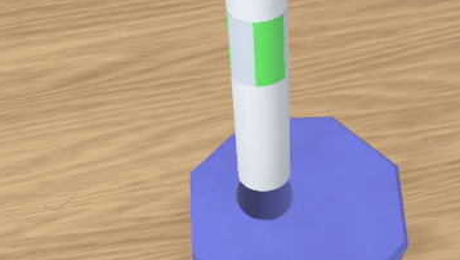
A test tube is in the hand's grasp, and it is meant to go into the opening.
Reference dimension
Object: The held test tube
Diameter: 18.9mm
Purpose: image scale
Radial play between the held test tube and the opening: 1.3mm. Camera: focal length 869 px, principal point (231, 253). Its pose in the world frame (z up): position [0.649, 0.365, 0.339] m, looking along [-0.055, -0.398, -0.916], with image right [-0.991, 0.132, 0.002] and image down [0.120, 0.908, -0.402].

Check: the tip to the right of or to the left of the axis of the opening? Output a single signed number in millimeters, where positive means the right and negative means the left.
-1

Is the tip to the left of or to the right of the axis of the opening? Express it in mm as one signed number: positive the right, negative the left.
-1

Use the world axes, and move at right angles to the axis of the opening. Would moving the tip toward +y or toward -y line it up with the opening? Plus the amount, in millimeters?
2 mm +y

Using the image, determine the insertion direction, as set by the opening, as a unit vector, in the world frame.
[0.00, 0.00, -1.00]

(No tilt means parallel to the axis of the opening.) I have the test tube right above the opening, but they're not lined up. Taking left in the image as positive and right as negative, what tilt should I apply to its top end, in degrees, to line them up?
-5°

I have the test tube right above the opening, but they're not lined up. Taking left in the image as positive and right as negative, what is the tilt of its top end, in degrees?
5°

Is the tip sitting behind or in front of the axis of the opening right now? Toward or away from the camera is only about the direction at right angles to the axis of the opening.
behind

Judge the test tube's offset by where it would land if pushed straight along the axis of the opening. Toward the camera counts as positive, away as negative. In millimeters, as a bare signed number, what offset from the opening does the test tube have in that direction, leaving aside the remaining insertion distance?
-2

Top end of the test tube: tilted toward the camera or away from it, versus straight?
Away

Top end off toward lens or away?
away

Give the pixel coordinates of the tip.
(264, 175)

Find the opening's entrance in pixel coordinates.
(264, 194)

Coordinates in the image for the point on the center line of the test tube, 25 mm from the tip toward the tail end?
(262, 121)

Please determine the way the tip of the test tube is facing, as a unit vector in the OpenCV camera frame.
[0.06, 0.67, 0.74]

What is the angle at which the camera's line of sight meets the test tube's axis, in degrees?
47

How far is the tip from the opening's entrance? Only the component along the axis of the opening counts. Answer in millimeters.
12 mm

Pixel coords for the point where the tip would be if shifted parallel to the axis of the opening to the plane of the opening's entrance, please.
(263, 190)
